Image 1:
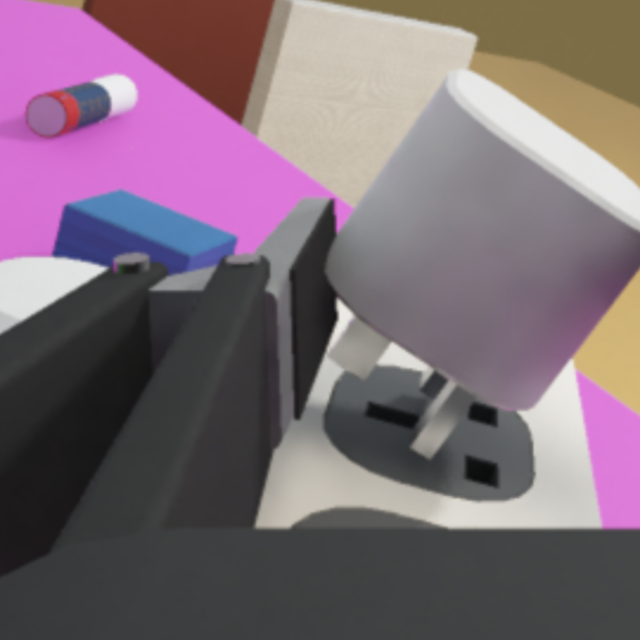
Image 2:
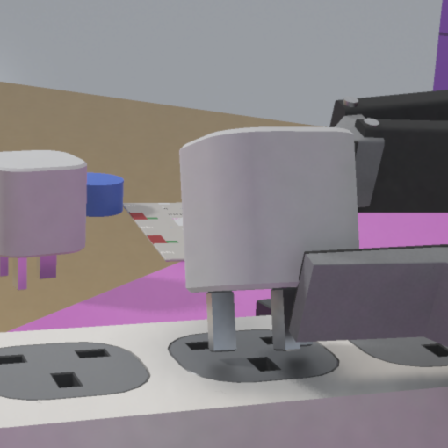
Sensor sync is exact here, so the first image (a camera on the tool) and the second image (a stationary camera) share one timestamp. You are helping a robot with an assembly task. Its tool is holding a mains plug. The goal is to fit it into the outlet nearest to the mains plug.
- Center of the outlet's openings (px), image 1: (432, 426)
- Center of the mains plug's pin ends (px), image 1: (380, 388)
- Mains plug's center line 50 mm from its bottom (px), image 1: (541, 167)
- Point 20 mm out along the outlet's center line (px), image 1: (463, 327)
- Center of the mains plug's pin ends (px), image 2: (275, 349)
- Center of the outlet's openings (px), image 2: (253, 354)
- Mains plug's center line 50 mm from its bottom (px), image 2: (265, 157)
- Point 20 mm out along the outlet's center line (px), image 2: (257, 283)
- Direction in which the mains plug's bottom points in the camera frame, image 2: [0.05, 1.00, 0.00]
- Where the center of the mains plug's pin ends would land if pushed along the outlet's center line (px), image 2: (273, 368)
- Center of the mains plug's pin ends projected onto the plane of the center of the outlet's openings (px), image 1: (372, 414)
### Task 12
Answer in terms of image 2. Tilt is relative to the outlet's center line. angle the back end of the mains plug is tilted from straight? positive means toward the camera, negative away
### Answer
-17.0°
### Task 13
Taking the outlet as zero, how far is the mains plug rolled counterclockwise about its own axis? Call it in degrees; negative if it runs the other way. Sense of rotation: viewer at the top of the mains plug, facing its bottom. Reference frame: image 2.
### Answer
0.0
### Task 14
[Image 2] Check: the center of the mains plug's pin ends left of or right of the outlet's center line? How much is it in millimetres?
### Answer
Right, 5.7 mm
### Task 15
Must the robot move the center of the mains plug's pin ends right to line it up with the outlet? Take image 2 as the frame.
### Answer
No
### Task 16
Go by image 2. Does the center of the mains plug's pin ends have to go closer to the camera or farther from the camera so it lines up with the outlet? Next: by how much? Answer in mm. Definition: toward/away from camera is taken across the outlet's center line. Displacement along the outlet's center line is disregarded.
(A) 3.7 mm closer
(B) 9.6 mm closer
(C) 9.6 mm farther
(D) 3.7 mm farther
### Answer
C
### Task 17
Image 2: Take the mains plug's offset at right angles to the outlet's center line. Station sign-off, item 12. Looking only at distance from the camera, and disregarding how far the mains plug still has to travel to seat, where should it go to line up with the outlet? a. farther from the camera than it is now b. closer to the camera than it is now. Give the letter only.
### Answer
a
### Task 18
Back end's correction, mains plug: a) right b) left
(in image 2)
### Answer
a
